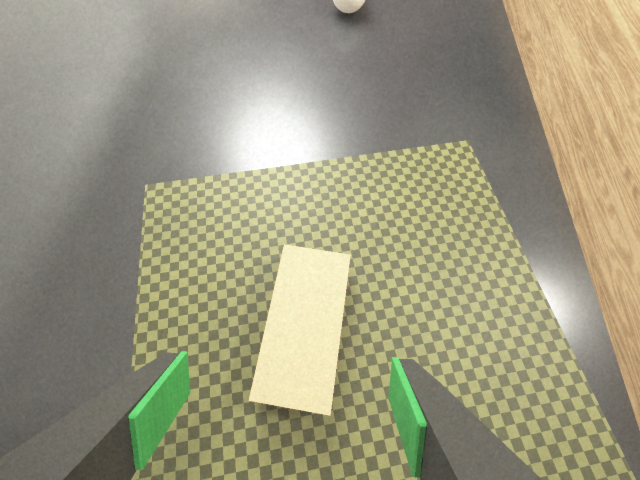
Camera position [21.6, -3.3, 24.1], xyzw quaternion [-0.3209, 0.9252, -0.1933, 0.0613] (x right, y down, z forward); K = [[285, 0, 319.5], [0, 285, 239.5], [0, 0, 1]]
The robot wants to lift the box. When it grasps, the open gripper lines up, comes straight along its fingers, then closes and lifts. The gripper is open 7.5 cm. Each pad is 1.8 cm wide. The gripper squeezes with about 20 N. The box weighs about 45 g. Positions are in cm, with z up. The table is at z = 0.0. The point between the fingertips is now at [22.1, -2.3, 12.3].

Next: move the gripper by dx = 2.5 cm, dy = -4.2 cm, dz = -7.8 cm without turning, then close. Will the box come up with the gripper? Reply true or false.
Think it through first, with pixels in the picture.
Open fingertips: [258, 291] and [366, 294]
Their height above the table: 4.5 cm
Way in: clear.
Between the pads: nothing. They close 1.1 cm short of it.
Answer: false

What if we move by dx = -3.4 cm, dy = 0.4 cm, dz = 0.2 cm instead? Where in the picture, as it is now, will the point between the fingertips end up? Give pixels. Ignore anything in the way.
[358, 453]

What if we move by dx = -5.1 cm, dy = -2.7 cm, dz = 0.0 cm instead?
[446, 406]

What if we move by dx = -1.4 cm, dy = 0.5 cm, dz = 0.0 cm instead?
[311, 414]

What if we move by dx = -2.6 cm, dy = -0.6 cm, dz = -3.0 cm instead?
[347, 401]

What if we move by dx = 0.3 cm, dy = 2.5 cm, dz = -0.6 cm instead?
[241, 428]

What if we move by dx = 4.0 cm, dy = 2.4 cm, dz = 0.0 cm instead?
[169, 357]

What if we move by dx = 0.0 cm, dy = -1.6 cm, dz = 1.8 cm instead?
[315, 336]

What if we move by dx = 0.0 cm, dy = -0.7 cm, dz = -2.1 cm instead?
[303, 360]
